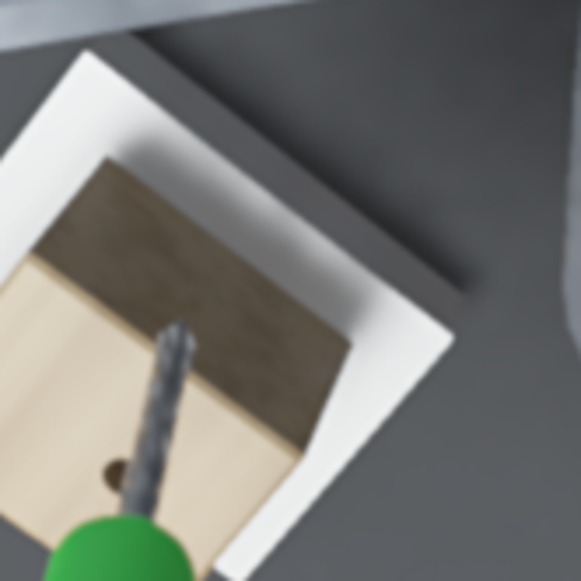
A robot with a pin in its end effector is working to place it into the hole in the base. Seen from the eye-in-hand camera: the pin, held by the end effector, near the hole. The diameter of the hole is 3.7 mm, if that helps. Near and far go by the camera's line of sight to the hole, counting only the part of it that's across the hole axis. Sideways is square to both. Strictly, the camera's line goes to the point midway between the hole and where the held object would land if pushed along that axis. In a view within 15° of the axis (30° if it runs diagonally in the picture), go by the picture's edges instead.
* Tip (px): (180, 320)
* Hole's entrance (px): (123, 477)
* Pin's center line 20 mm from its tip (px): (153, 440)
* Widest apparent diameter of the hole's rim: 45 px
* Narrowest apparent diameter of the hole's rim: 38 px
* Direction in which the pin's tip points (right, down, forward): [-0.12, -0.55, 0.83]
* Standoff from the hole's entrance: 1.1 mm
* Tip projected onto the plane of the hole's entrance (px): (183, 315)
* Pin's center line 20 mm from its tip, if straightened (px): (123, 415)
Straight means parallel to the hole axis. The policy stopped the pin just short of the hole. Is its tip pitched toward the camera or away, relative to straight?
Its tip is pitched toward the camera.
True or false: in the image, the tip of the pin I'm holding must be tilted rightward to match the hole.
True
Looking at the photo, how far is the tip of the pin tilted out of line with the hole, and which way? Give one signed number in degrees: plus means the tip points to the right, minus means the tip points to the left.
-8.2°
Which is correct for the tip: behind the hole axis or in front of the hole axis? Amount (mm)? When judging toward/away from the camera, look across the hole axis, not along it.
15.9 mm in front
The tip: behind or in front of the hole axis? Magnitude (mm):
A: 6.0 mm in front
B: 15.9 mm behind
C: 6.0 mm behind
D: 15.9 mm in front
D
